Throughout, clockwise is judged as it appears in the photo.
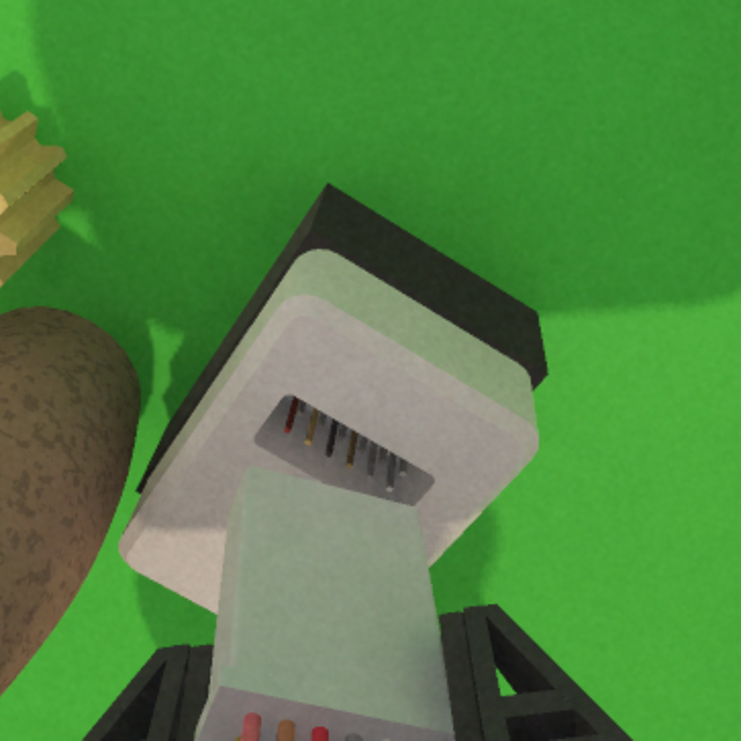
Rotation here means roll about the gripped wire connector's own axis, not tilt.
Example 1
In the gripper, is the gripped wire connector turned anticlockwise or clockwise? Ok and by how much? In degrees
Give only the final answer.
Clockwise, 29°
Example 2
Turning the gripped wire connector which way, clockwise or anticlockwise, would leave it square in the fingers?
Anticlockwise
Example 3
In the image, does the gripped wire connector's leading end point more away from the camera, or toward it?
Away
